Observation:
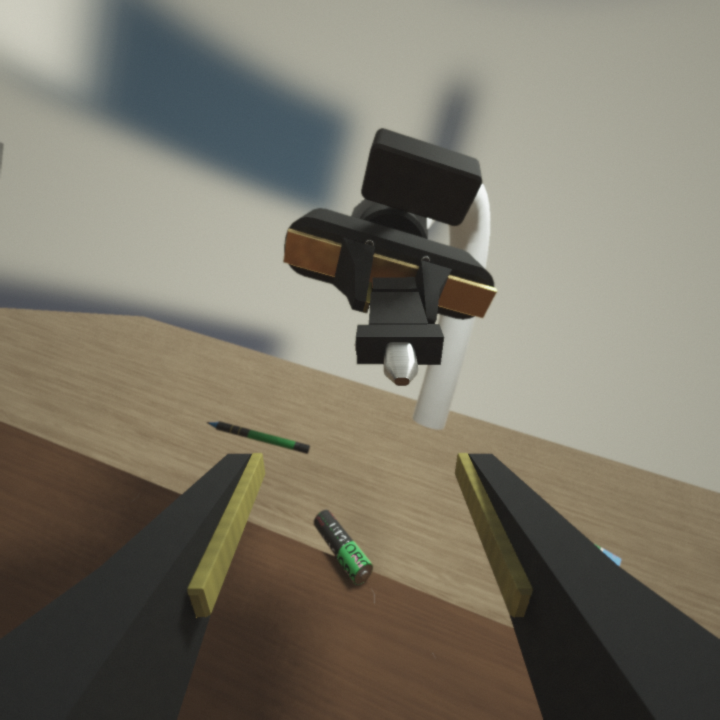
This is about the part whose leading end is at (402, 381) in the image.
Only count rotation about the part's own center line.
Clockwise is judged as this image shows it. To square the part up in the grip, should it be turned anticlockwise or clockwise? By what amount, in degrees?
Clockwise, 17°
